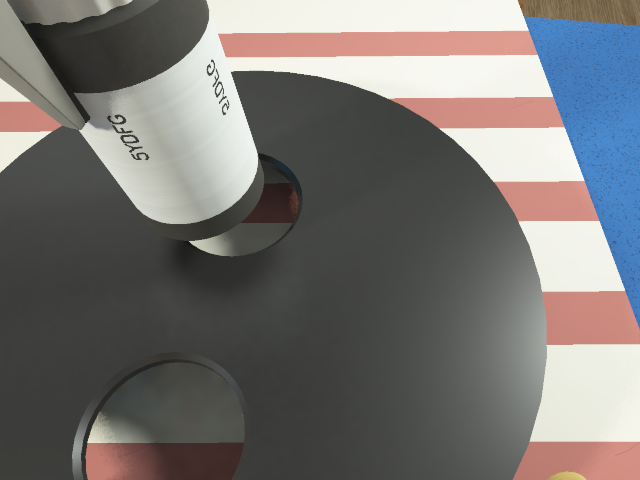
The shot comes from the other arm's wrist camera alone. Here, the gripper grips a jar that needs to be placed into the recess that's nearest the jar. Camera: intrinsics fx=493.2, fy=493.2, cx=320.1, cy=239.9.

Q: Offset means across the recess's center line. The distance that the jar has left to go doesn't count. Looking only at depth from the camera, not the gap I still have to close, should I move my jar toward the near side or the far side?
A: Toward the far side.
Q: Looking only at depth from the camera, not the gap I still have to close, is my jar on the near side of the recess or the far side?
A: It's on the near side.
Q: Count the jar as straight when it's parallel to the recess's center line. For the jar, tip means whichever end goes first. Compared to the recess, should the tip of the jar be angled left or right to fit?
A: Left.
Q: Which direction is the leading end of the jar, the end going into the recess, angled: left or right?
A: right
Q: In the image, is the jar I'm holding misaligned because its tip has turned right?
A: Yes
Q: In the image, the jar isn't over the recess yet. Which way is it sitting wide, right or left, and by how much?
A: Left, 9.6 mm
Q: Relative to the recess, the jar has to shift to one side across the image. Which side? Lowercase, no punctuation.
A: right
